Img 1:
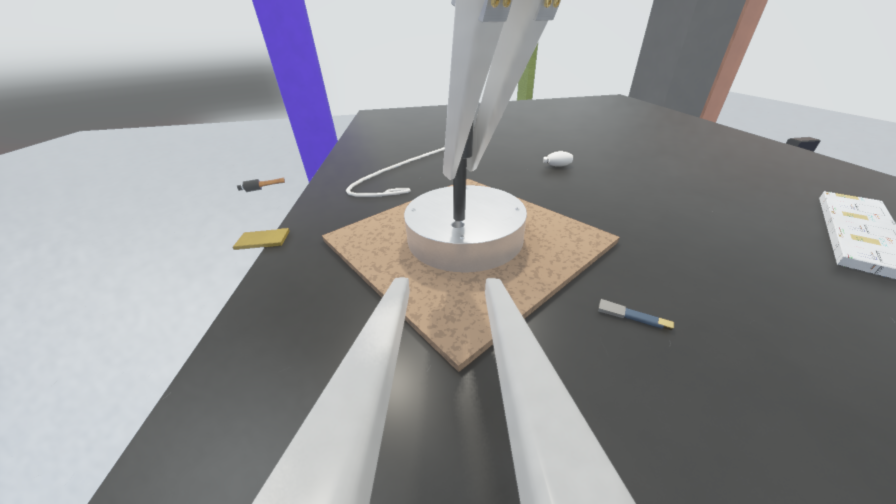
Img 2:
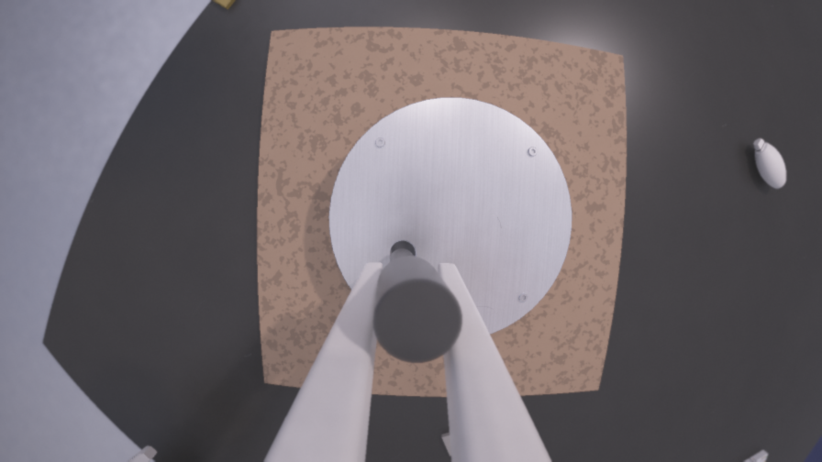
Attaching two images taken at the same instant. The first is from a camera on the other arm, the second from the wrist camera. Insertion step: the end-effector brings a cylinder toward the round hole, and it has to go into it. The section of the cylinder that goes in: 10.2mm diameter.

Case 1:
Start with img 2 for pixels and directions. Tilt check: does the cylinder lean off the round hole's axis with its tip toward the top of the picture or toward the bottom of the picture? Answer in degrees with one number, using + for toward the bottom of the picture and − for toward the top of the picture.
+1.1

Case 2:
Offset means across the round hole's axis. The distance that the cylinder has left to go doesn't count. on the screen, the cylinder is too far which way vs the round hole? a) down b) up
a

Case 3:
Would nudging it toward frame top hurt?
No

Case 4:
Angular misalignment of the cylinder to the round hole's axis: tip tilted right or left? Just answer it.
left

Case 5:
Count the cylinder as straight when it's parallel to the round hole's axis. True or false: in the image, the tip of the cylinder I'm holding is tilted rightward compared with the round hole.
False

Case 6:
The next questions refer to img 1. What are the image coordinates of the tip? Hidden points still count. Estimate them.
(459,219)

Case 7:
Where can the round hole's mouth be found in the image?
(457,224)

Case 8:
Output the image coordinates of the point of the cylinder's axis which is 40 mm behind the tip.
(459,170)

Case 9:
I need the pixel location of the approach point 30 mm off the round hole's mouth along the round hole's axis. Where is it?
(457,190)

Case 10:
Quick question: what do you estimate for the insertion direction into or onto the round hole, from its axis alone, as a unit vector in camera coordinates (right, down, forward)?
[0.04, 0.82, 0.58]

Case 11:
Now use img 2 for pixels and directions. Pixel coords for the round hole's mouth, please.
(402,253)

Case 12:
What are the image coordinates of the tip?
(401,260)

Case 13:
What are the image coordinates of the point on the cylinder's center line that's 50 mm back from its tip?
(408,286)

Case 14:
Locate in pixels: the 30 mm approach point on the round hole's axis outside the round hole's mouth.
(400,266)

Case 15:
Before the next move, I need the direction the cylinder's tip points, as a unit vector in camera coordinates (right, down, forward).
[-0.06, -0.07, 1.00]

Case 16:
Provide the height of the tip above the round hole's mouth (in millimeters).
6 mm

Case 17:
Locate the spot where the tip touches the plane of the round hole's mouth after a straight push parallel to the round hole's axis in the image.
(402,258)

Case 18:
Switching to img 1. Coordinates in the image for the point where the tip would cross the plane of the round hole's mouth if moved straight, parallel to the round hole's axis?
(459,225)

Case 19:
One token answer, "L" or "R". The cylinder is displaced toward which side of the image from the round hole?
R
